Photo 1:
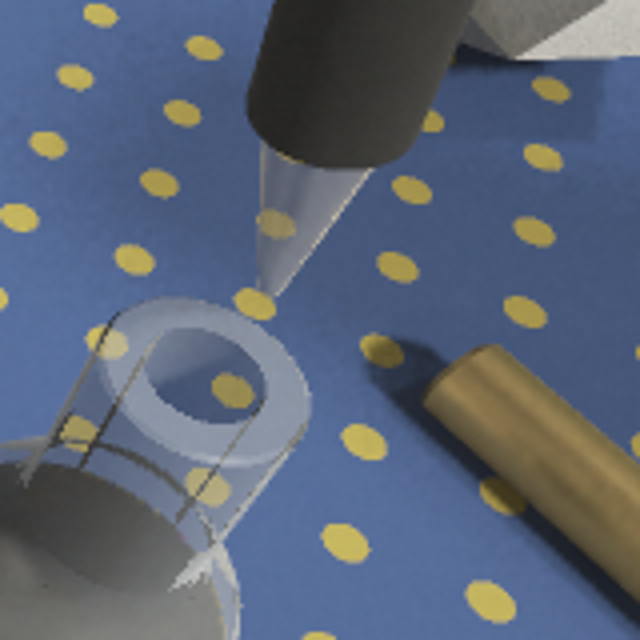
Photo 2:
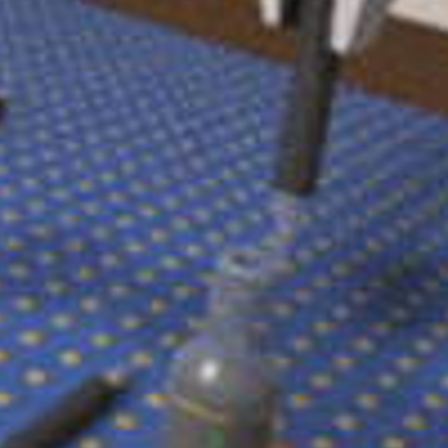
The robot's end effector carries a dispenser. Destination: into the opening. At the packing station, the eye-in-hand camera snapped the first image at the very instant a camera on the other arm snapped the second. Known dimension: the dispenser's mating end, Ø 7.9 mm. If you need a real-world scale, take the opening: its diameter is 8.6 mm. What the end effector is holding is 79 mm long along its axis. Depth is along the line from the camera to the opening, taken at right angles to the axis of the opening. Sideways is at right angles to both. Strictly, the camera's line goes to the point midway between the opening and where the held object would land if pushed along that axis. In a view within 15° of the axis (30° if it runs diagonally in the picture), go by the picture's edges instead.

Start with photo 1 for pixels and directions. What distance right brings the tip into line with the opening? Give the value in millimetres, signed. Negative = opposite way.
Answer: -0.5
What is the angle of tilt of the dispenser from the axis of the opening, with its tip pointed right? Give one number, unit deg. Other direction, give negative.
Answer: +8
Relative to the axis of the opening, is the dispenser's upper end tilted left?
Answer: Yes
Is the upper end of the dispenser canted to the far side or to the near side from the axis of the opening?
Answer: Near side
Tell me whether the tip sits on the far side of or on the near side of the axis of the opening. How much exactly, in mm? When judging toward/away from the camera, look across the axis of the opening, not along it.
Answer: 9.4 mm to the far side
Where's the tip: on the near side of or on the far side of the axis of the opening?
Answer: Far side
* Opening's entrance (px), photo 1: (204, 374)
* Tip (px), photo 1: (268, 290)
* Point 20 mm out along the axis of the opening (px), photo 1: (320, 195)
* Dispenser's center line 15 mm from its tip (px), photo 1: (314, 159)
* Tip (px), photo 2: (278, 271)
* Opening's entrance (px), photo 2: (249, 259)
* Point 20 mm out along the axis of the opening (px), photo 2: (264, 181)
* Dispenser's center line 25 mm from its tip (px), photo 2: (298, 165)
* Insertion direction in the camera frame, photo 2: [-0.16, 0.92, 0.36]
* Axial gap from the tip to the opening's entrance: 1.3 mm
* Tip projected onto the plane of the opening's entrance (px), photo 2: (277, 276)
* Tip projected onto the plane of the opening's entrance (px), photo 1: (261, 301)
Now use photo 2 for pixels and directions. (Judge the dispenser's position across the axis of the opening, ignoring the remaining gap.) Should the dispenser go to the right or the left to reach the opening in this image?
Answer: The left
